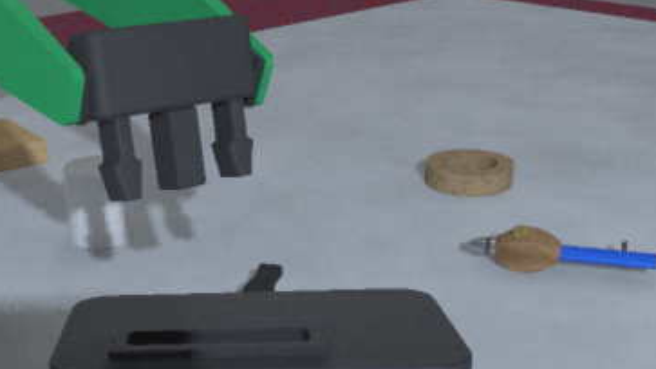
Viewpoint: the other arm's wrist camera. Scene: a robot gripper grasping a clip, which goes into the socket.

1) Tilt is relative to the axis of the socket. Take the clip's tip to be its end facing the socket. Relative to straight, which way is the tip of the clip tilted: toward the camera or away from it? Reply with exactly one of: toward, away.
toward
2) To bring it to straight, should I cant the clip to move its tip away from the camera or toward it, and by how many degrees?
Tip away from the camera, 5°
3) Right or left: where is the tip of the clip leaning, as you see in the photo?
right
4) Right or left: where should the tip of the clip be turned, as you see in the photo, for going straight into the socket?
left
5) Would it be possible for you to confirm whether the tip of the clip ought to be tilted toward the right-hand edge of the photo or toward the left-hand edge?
It ought to be tilted toward the left-hand edge.
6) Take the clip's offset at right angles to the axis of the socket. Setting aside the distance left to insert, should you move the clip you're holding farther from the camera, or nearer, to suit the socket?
Nearer
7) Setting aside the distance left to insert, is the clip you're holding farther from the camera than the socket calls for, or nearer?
Farther
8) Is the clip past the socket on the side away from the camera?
Yes
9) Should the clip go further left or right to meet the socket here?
right
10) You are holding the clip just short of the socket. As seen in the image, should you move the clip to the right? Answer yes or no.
Yes
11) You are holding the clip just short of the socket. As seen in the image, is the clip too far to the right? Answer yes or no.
No
